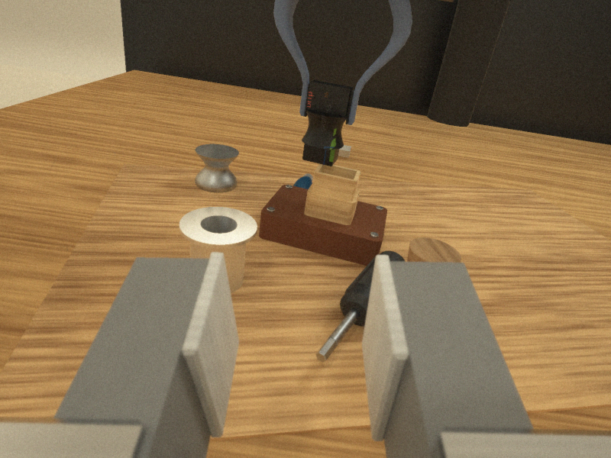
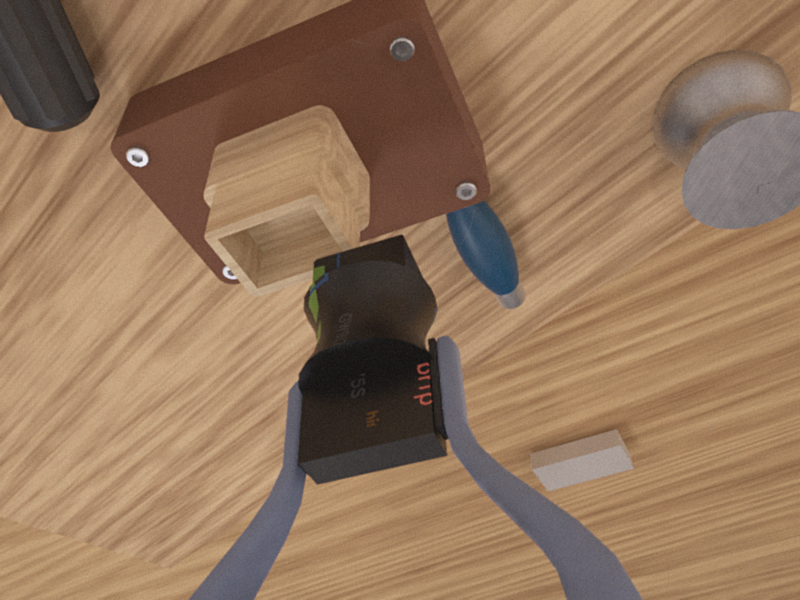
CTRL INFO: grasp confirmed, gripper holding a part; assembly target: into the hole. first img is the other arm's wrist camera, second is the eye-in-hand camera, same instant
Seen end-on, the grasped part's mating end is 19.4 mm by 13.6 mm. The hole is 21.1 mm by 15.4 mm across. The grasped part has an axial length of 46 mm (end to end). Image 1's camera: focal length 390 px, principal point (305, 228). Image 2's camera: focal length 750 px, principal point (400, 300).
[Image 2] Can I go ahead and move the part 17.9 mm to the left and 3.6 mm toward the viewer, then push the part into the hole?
Not yet. Twist the part 3° anticlockwise, as seen from its back end. Then make that move, and slide it straight in.
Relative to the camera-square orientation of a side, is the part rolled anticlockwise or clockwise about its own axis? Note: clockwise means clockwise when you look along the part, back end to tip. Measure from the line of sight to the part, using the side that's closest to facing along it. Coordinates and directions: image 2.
Anticlockwise
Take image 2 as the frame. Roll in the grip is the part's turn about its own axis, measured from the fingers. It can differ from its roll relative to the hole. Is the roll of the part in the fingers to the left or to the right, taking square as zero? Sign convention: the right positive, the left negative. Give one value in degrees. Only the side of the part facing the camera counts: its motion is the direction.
4
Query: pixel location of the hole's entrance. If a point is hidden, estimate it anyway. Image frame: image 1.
(338, 171)
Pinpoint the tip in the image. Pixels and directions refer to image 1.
(320, 160)
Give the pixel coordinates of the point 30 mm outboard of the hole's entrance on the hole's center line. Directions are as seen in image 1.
(347, 121)
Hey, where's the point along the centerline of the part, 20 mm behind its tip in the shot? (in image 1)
(324, 128)
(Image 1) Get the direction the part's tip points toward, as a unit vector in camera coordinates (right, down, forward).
[-0.13, 0.87, 0.48]
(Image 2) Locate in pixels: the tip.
(370, 268)
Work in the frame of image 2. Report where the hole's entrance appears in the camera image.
(283, 249)
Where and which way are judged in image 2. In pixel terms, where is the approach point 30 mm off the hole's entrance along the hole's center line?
(269, 365)
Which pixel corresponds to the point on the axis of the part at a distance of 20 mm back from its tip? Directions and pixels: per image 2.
(371, 341)
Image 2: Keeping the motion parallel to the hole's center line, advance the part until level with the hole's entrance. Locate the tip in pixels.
(370, 267)
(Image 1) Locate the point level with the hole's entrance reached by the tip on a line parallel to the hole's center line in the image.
(319, 160)
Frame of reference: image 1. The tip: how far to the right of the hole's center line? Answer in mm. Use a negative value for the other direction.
-12.1
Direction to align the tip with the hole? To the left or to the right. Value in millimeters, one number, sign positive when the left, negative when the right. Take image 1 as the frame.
-12.1
